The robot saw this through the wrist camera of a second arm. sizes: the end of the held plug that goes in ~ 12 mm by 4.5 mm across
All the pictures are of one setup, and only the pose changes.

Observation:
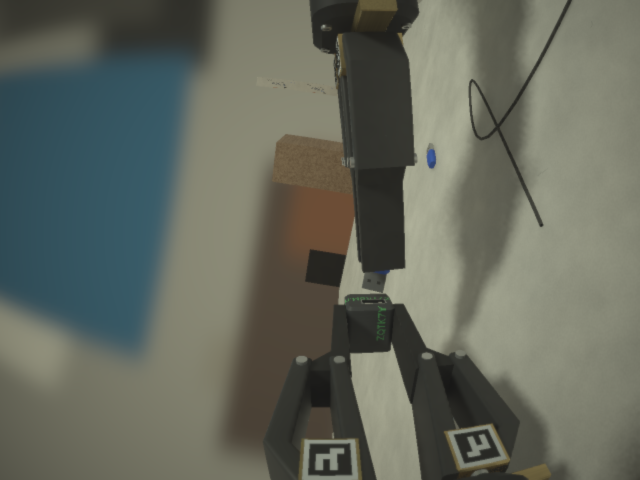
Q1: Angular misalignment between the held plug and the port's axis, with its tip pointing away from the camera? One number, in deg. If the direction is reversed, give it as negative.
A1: 8.6
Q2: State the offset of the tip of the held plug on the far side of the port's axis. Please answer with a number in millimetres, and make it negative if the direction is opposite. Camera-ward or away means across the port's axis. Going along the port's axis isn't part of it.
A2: 3.6
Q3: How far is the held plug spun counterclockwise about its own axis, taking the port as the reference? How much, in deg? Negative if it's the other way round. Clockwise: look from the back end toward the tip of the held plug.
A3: -18.0
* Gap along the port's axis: 5.9 mm

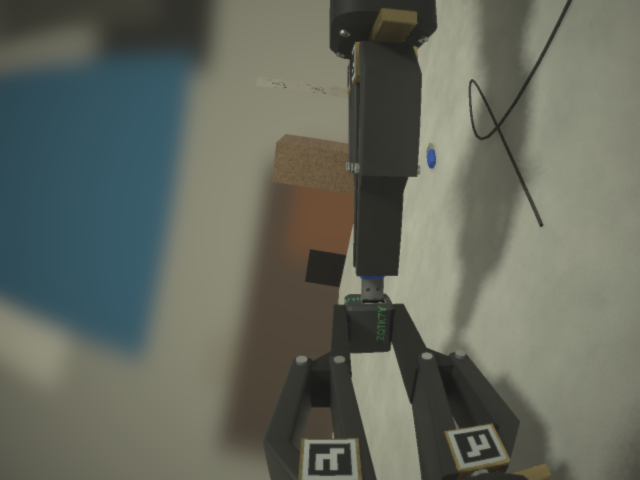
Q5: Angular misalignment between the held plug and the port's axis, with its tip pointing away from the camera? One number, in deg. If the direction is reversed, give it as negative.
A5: 0.7
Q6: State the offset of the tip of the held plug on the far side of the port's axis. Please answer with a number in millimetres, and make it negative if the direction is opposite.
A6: 2.0
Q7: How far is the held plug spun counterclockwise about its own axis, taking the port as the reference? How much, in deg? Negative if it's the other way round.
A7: 0.0
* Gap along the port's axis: 1.4 mm

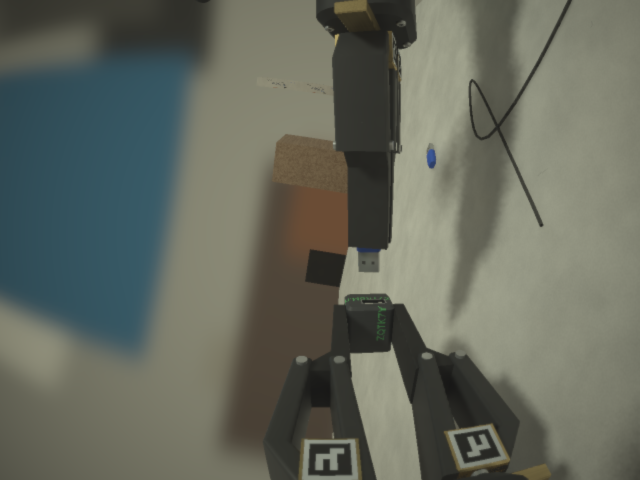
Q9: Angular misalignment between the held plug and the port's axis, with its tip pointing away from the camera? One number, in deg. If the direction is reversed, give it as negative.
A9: -2.5
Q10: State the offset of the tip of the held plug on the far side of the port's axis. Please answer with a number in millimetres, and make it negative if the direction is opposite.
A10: 14.6
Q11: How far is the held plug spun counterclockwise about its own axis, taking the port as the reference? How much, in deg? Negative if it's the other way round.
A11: -19.2
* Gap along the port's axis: 12.2 mm

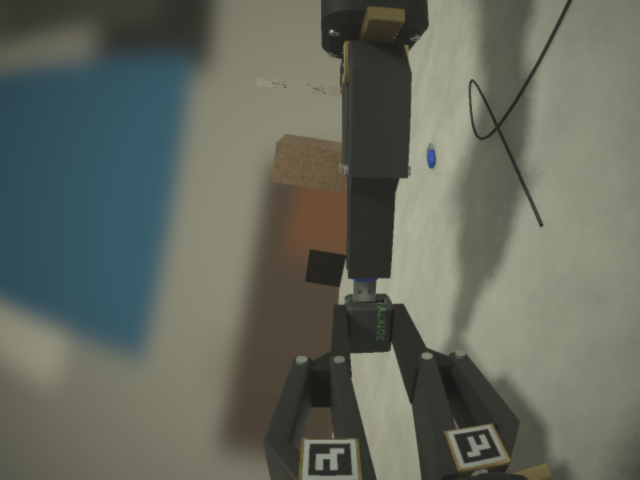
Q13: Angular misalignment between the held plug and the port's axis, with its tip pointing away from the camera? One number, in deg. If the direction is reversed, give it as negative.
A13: 0.0
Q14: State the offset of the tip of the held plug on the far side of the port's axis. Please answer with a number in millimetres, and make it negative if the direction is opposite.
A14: -0.7
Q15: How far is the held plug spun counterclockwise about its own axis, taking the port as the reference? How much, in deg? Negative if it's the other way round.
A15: -1.0
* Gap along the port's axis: 0.9 mm

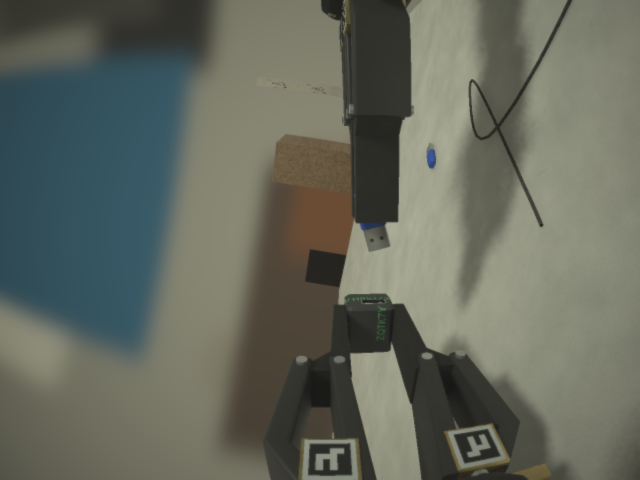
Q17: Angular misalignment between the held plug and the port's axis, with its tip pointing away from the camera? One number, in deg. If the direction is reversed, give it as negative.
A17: -3.5
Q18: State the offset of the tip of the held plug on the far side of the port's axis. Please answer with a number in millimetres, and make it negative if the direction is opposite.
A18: 4.8
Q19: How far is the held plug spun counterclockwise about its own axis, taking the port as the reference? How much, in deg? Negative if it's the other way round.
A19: -15.7
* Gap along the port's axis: 28.6 mm

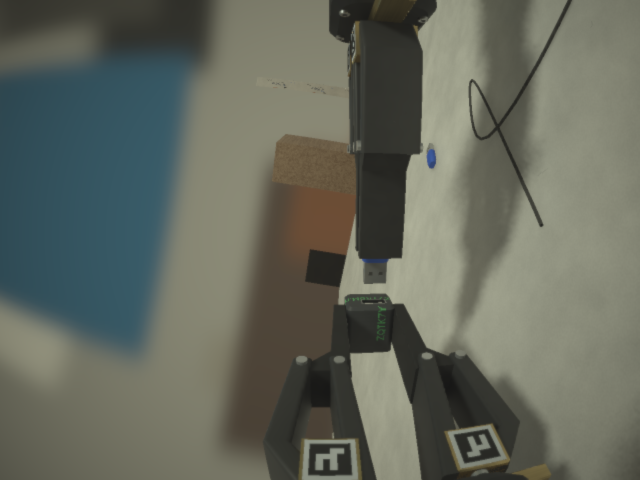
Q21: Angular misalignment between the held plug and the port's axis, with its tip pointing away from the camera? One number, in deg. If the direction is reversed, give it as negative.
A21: 0.0
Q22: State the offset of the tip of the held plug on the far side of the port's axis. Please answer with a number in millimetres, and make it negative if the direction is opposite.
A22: 0.0
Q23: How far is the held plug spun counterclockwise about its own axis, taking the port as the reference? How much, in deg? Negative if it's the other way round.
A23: 0.0
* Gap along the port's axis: 11.2 mm
